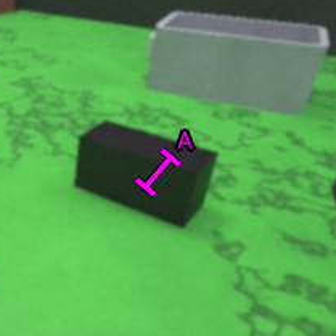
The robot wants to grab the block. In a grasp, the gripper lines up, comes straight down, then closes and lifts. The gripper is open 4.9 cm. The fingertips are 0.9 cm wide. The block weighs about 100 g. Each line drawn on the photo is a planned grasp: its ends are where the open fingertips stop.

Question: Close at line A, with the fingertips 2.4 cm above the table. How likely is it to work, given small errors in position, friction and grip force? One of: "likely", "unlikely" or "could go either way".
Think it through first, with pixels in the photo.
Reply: Open fingertips: [145, 187] and [170, 157]
Way in: clear.
The fingers overlap it by 1.6 cm from their tips.
Width at the pads: 3.7 cm
Once gripped, the pads press on it about 5° from head-on.
Weight: about 100 g
Center of mass: [141, 170], 1.2 cm horizontally from the middle of where it's gripped
The pads can hold that.
Answer: likely
